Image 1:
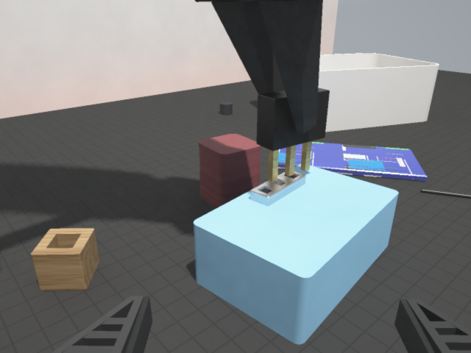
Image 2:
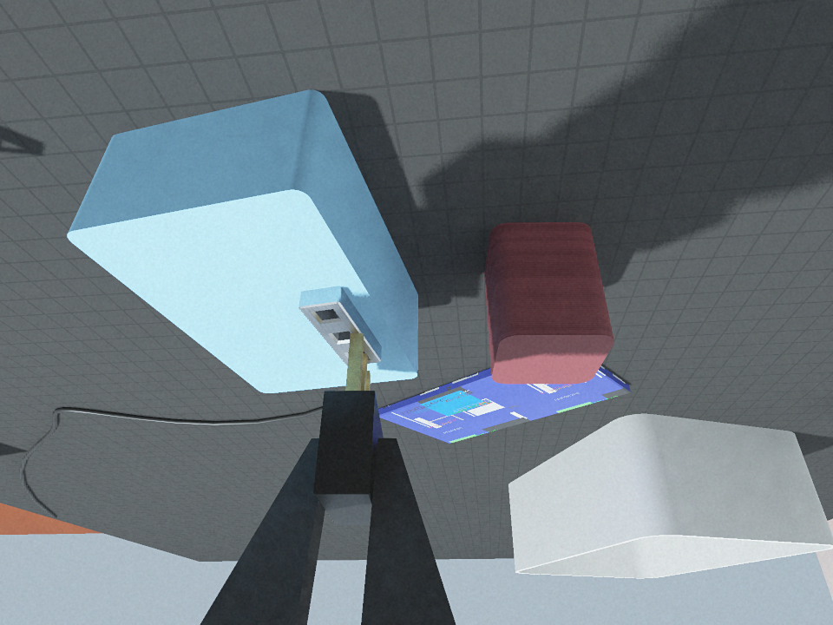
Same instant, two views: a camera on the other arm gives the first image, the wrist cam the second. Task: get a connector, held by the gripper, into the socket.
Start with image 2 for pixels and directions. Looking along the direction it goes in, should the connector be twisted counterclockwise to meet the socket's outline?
Yes.

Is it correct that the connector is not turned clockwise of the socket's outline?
No

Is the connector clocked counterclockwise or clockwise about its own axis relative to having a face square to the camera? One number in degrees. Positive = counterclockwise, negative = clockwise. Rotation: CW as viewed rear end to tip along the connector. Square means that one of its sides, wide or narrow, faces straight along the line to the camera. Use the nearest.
7

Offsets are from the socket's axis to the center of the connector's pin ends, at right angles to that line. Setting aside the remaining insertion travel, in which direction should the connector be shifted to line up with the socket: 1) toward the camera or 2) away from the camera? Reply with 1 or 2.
1

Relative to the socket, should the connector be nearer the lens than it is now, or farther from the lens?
Nearer
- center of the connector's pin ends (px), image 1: (289, 174)
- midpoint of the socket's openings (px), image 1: (279, 182)
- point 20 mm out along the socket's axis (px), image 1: (281, 146)
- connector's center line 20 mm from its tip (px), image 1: (291, 139)
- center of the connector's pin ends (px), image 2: (361, 355)
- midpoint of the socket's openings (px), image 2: (343, 337)
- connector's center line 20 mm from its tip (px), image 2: (356, 418)
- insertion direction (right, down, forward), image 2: [0.01, -0.85, 0.53]
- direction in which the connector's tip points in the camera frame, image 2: [0.00, -0.85, 0.53]
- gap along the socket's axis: 0.2 mm
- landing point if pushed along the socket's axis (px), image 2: (361, 355)
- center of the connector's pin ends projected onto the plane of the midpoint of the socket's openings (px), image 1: (289, 174)
